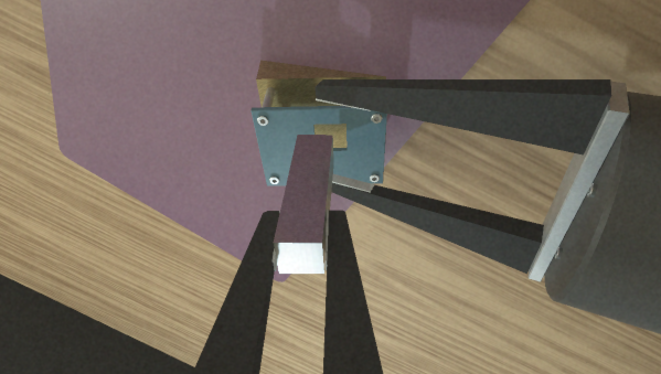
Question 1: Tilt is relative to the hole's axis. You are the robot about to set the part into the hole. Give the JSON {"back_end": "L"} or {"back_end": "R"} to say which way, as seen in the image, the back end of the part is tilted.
{"back_end": "L"}
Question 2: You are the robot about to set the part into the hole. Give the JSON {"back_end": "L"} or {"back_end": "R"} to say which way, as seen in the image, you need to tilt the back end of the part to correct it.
{"back_end": "R"}
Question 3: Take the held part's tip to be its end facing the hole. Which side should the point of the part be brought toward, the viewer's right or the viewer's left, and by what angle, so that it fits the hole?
The viewer's left, 2.2°
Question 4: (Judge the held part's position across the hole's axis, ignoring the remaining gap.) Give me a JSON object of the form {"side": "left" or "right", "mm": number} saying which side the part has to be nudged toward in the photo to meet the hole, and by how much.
{"side": "right", "mm": 7.2}
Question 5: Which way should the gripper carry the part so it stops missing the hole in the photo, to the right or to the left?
It should carry it to the right.
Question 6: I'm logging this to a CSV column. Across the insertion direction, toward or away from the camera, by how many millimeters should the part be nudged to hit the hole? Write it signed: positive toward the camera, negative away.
-5.2
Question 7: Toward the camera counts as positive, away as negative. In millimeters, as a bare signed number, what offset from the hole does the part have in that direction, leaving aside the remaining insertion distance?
5.2
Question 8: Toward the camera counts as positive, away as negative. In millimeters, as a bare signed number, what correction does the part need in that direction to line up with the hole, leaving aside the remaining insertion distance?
-5.2
